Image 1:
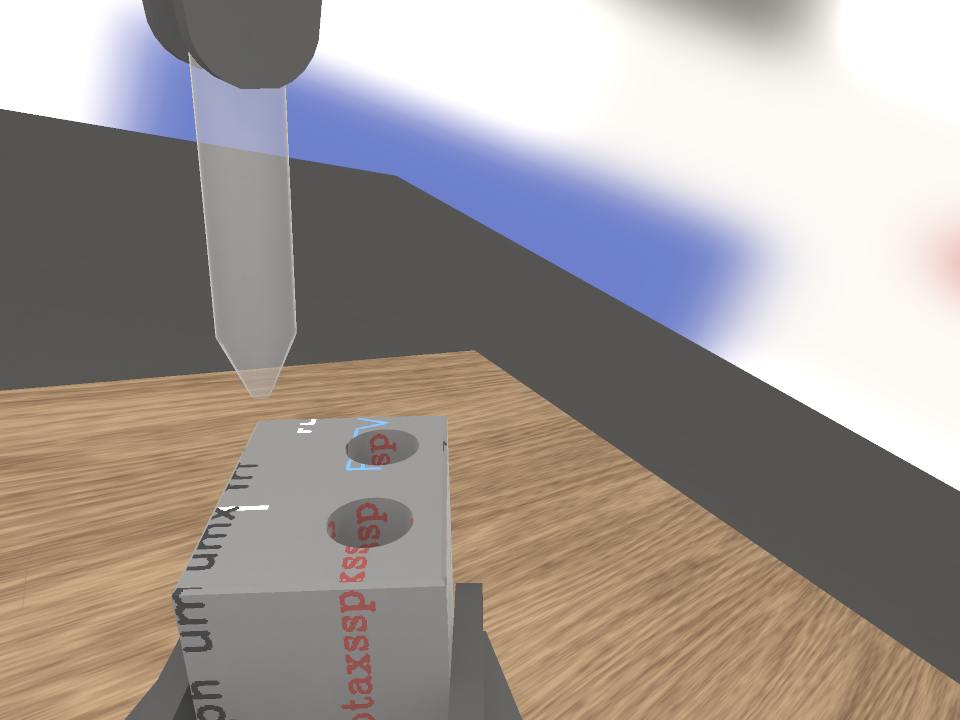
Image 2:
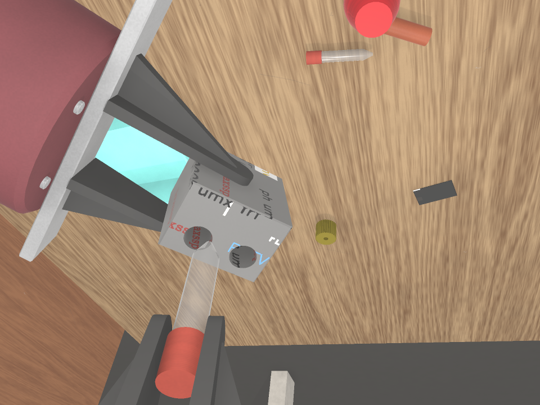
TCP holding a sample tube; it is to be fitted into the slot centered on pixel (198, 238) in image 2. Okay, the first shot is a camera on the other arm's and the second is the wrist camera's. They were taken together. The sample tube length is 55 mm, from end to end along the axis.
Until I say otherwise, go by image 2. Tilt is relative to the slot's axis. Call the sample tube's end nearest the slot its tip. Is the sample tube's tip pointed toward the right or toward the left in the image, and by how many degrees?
Toward the right, 5°
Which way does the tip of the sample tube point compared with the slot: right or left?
Right
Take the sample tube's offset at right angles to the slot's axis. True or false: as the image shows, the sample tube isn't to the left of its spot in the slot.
True
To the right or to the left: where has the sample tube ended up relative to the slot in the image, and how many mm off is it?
To the right, 4 mm
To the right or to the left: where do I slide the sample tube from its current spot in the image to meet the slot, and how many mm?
To the left, 4 mm
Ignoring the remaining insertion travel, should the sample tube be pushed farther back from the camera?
Yes.
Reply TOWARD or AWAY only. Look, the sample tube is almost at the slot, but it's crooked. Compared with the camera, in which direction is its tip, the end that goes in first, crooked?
TOWARD
